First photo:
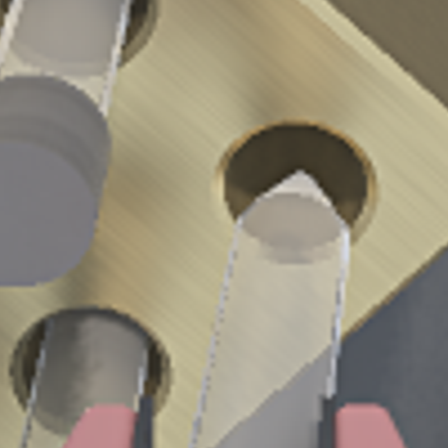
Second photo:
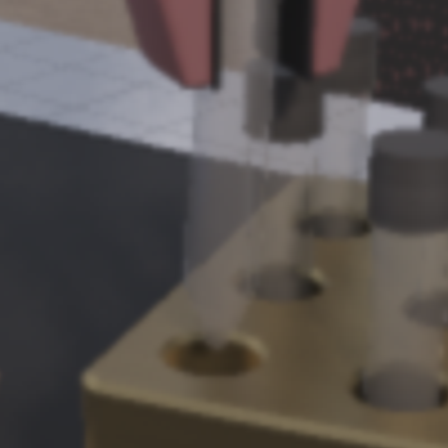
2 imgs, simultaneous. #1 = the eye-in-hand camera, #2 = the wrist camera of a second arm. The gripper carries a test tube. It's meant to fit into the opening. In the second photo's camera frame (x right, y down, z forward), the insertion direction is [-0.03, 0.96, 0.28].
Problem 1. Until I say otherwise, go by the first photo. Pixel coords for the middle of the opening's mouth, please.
[295, 192]
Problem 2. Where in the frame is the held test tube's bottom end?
[300, 184]
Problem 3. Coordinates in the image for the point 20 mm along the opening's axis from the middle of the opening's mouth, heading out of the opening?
[288, 323]
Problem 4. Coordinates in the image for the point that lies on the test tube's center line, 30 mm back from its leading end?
[265, 400]
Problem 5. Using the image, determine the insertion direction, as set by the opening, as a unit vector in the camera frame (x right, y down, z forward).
[-0.02, -0.32, 0.95]
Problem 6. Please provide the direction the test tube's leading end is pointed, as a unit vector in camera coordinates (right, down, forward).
[0.05, -0.33, 0.94]
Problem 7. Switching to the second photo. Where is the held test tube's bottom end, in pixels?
[216, 344]
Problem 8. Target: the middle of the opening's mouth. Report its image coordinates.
[213, 352]
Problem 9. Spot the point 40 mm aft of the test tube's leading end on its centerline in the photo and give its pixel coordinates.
[235, 61]
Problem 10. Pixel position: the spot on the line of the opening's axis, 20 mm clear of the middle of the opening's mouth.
[214, 219]
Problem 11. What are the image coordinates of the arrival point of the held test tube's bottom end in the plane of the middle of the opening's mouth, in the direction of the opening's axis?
[216, 360]
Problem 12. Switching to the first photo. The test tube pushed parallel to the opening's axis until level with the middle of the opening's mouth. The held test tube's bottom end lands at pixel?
[301, 171]
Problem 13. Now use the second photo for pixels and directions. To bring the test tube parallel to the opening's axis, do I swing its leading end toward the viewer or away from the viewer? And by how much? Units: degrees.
away, 3°
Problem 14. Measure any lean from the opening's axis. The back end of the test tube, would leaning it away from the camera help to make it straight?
No
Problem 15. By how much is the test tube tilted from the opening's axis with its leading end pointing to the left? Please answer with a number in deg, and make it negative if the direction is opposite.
3
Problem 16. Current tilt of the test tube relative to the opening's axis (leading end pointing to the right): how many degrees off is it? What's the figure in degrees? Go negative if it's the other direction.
-3
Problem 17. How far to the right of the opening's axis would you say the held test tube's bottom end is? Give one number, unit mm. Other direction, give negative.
0.4
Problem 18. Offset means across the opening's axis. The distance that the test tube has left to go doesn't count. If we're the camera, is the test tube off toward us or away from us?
toward us
